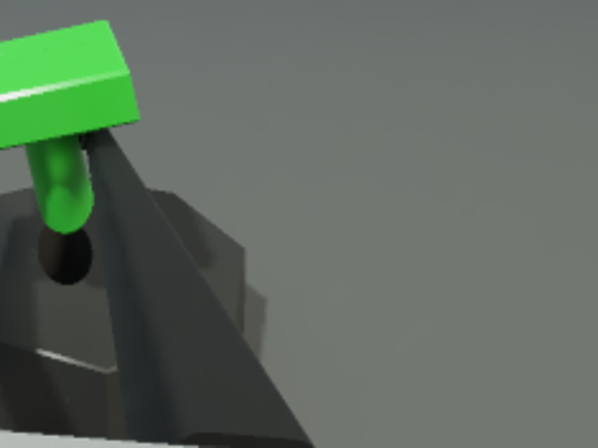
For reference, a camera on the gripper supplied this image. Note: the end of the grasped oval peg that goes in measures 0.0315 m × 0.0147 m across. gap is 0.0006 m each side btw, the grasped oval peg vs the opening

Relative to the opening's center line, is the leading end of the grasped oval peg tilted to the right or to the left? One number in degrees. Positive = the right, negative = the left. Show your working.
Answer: Leading end at (66, 202)
30 mm back along its center line: (41, 98)
If it were straight, that would be at (63, 95)
The difference has a component of 21.5 px to the left
At about 3.85 px/mm, that's 21.5 / 3.85 = 5.6 mm
Its tail end leans asin(5.6 / 30) = 11° that way, so its leading end points to the right
Final answer: 11

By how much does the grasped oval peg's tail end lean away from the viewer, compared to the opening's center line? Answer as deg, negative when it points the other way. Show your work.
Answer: Leading end at (66, 202)
30 mm back along its center line: (41, 98)
If it were straight, that would be at (63, 95)
The difference has a component of 0.7 px toward the viewer
At about 1.4 px/mm, that's 0.7 / 1.4 = 0.5 mm
Its tail end leans asin(0.5 / 30) = 1° that way, so its leading end points away from the viewer
Final answer: -1

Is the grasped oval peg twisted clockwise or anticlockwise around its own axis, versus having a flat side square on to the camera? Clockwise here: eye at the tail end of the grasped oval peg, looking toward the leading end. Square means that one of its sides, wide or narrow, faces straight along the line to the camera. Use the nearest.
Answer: clockwise

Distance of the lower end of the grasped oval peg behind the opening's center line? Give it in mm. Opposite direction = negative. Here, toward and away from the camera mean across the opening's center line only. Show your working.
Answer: Leading end at (66, 202), opening at (64, 248)
Gap along the axis ≈ 21.7 mm
Pushed straight in, it lands at (68, 275)
Its miss has a component of 26.8 px toward the viewer
Scale that way ≈ 2.17 px/mm
Offset = 26.8 / 2.17 = 12.4 mm
Final answer: -12.4

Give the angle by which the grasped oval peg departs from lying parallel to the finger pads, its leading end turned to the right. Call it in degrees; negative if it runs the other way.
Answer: 16
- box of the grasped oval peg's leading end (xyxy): [44, 175, 89, 233]
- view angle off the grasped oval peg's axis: 60 deg
